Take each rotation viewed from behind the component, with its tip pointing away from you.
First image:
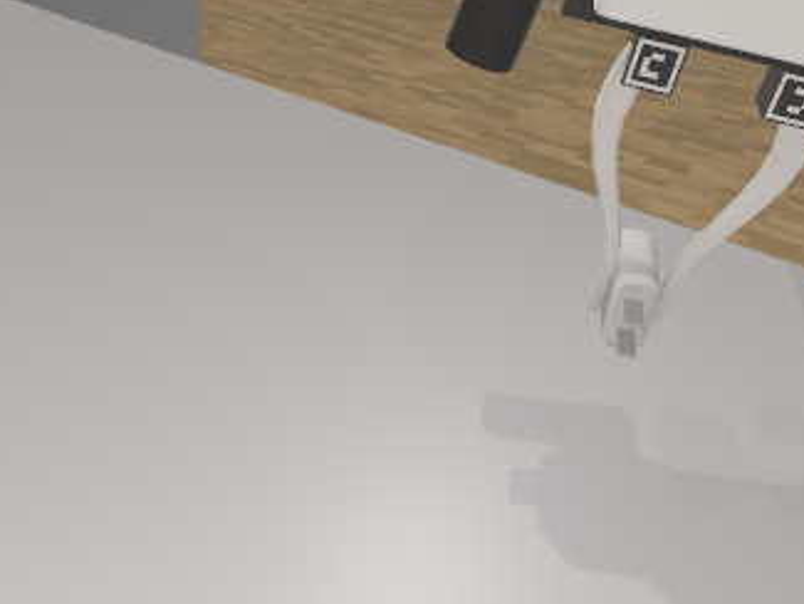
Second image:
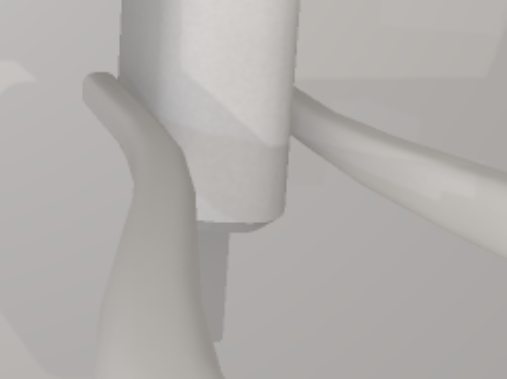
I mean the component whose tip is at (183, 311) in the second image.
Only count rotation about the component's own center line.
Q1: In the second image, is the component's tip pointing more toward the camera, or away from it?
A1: away
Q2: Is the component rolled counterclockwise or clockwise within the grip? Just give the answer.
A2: clockwise
